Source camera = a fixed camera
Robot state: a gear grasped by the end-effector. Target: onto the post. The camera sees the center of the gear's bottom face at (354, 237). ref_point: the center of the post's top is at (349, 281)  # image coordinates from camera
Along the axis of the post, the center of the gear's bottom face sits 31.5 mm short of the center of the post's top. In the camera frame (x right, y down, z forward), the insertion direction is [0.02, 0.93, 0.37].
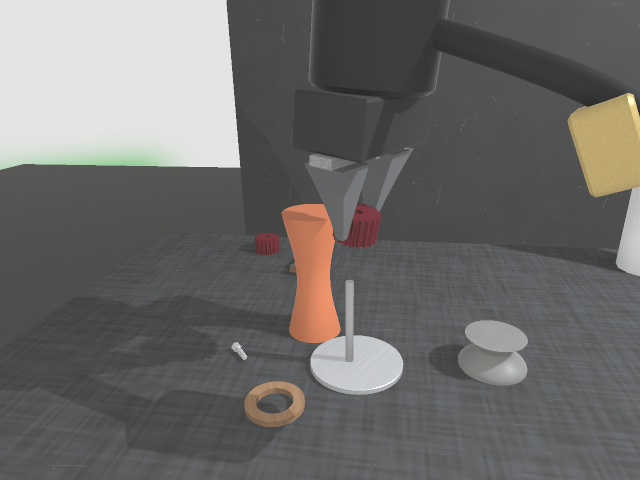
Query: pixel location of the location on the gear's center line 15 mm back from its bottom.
(357, 216)
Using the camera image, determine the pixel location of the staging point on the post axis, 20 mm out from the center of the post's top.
(349, 253)
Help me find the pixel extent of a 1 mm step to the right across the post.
1.5
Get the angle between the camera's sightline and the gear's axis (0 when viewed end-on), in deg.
63.0°
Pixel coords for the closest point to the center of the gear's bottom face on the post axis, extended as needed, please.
(349, 236)
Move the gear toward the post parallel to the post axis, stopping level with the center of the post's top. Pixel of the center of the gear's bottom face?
(354, 282)
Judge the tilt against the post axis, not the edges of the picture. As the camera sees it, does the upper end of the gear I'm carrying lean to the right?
Yes
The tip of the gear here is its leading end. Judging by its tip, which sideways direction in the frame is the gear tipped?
Left
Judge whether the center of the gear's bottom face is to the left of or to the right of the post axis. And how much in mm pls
right, 2.9 mm
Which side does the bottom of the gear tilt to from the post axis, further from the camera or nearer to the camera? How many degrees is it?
further, 7.2°
